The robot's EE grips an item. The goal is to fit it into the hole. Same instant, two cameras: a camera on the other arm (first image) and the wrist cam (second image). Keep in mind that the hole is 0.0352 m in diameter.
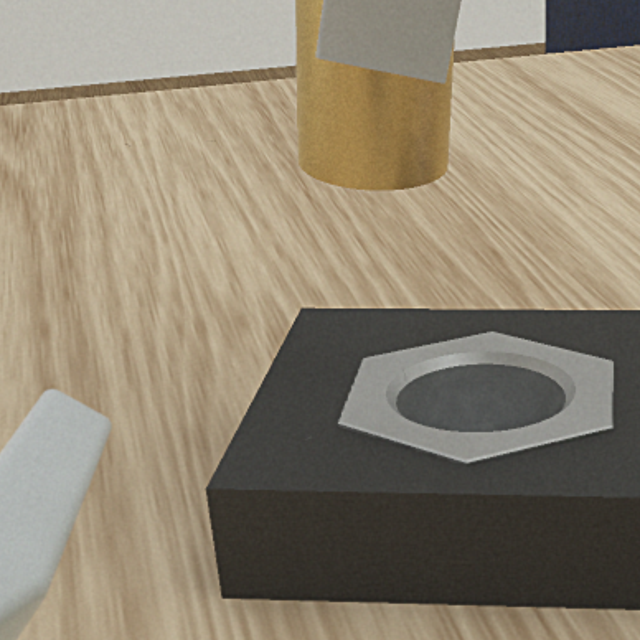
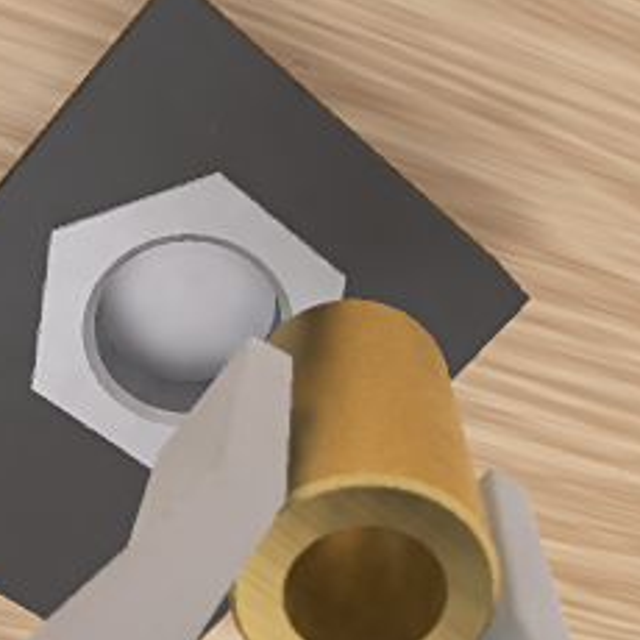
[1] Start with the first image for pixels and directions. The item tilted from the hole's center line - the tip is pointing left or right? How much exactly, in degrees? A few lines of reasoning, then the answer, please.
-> Tip at (373, 161)
10 mm back along its center line: (374, 112)
If it were straight, that would be at (370, 110)
The difference has a component of 4.3 px right
At about 5.13 px/mm, that's 4.3 / 5.13 = 0.8 mm
Its back end leans asin(0.8 / 10) = 5° that way, so its tip points left
Answer: Left, 5°

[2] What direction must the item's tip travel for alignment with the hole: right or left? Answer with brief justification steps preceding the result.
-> Tip at (373, 161), hole at (480, 389)
Gap along the axis ≈ 43.6 mm
Pushed straight in, it lands at (386, 363)
Its miss has a component of 92.7 px left
Scale that way ≈ 4.74 px/mm
Offset = 92.7 / 4.74 = 19.6 mm
Answer: Right

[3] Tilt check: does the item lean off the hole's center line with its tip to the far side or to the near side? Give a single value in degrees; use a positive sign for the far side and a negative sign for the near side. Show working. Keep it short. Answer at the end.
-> Tip at (373, 161)
10 mm back along its center line: (374, 112)
If it were straight, that would be at (370, 110)
The difference has a component of 1.1 px to the near side
At about 1.27 px/mm, that's 1.1 / 1.27 = 0.9 mm
Its back end leans asin(0.9 / 10) = 5° that way, so its tip points to the far side
Answer: 5

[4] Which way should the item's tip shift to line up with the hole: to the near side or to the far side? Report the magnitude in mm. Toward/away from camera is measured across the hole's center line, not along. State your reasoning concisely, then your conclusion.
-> The first image: tip at (373, 161), hole at (480, 389)
The second image: tip at (350, 390), hole at (189, 334)
Let g be the gap along the axis, d the offset away from the first image's camera, and s the offset to the right in the first image
s ≈ -19.5 mm
In the first image it looks 45.7 mm out along the axis: 0.91 g + 0.42 d + 0.02 s = 45.7
In the second image it looks 23.6 mm across the axis (right is positive): 0.83 d - 0.56 s = 23.6
Solving: g = 43.6 mm, d = 15.3 mm
Answer: Near side, 15.3 mm

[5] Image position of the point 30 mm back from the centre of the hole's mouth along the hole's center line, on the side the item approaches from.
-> (476, 249)

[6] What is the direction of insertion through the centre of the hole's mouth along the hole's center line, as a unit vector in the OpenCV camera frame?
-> [0.03, 0.86, 0.52]

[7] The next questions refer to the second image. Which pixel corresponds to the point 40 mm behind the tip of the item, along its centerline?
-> (361, 546)

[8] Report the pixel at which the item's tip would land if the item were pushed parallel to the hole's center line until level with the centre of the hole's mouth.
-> (314, 290)
